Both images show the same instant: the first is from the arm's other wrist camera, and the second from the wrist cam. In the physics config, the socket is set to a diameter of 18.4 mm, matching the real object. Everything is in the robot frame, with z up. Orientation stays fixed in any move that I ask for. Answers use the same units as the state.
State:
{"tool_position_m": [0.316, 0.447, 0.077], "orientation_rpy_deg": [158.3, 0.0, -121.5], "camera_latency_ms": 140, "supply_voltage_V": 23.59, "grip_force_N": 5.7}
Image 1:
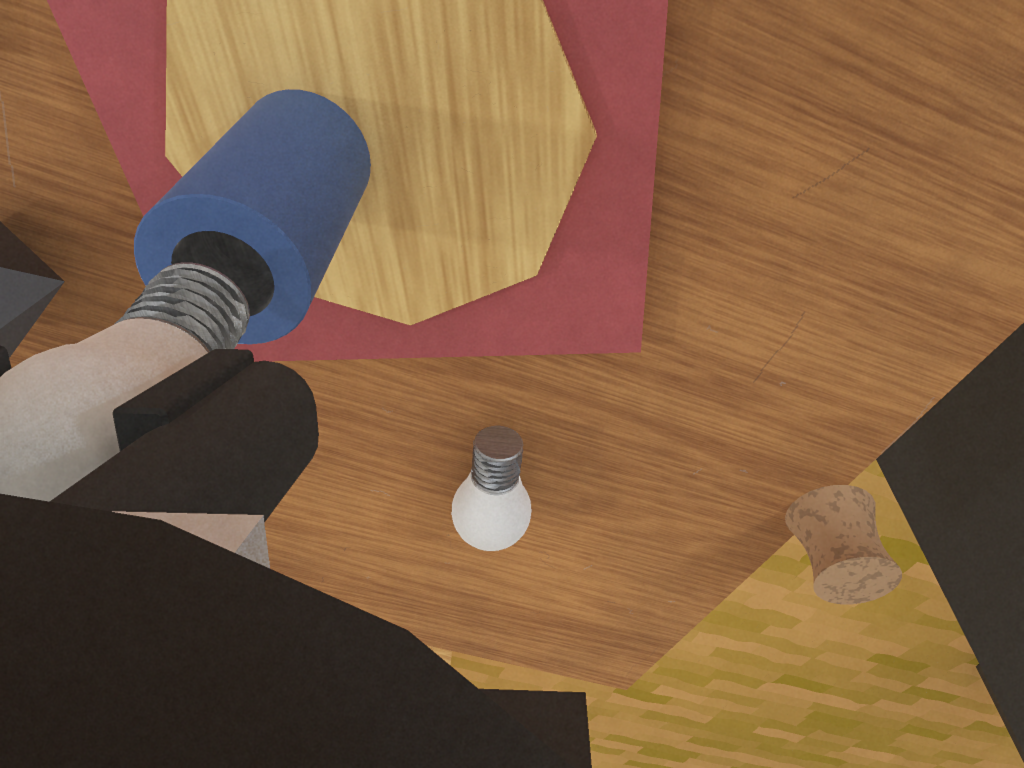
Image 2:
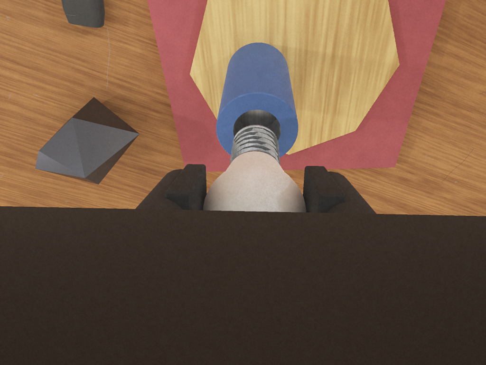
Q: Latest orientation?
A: [158.3, 0.0, -121.5]
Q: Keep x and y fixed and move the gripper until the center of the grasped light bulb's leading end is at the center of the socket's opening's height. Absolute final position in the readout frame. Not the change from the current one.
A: [0.316, 0.447, 0.069]
